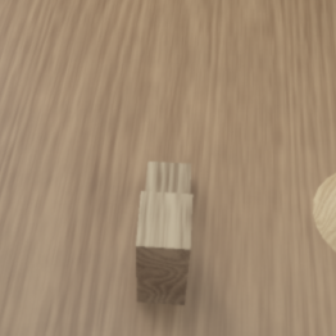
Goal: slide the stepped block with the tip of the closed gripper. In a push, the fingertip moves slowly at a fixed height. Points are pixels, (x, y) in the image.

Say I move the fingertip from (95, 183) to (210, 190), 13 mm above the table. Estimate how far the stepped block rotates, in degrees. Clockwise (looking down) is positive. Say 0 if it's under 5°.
45
